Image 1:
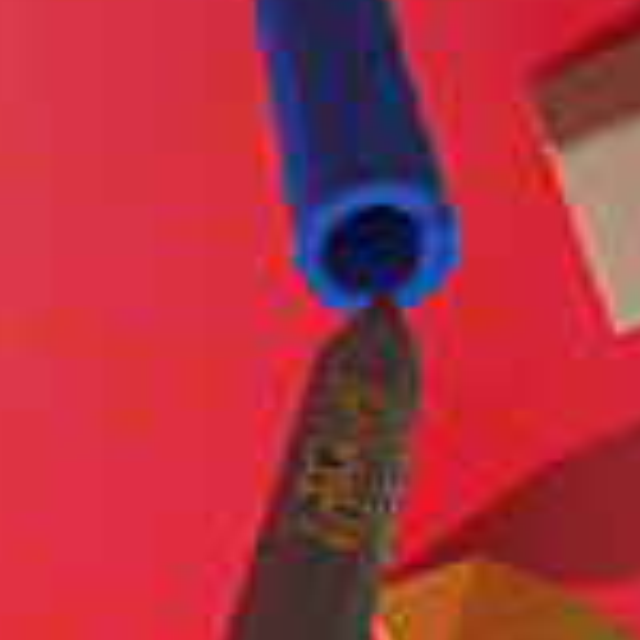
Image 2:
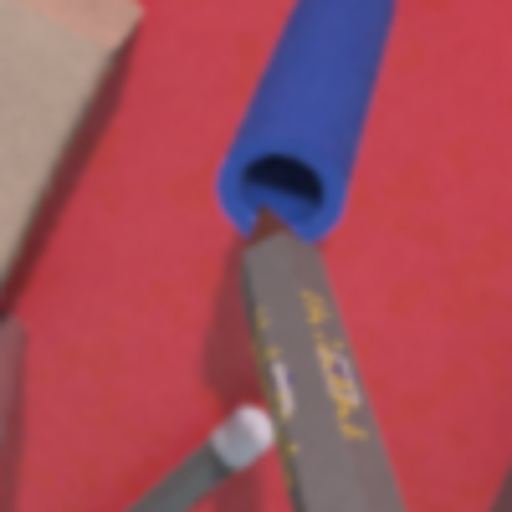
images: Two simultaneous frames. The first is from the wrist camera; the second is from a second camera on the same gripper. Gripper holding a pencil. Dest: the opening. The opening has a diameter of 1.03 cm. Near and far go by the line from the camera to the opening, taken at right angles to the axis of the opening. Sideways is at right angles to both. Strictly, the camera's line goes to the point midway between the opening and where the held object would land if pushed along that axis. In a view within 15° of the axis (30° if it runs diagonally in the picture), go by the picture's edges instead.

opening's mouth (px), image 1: [376, 252]
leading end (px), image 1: [388, 292]
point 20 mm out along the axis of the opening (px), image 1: [408, 390]
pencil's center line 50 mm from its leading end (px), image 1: [303, 622]
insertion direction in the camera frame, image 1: [-0.07, -0.71, 0.70]
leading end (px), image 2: [262, 206]
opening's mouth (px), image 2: [280, 193]
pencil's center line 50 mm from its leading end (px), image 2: [346, 508]
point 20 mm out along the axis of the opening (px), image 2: [247, 290]
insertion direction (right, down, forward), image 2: [0.08, -0.68, 0.73]
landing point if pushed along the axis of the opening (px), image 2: [269, 187]
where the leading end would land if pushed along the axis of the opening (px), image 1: [382, 263]

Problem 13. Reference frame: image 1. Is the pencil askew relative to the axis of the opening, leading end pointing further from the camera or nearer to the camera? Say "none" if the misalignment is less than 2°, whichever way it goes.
further

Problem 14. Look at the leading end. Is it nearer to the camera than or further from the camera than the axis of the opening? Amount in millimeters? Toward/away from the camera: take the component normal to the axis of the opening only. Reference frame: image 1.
further, 1 mm

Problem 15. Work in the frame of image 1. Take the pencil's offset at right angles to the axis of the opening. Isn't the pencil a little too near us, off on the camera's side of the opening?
No

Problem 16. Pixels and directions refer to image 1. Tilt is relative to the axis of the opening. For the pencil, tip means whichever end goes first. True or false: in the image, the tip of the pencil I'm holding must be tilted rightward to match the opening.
False

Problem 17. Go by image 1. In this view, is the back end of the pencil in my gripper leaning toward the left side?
Yes

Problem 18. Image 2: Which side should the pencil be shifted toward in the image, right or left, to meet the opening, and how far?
Right, 1 mm

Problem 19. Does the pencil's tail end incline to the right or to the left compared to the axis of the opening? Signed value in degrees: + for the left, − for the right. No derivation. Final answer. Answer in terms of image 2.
-18

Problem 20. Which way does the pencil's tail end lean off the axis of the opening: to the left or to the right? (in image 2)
right
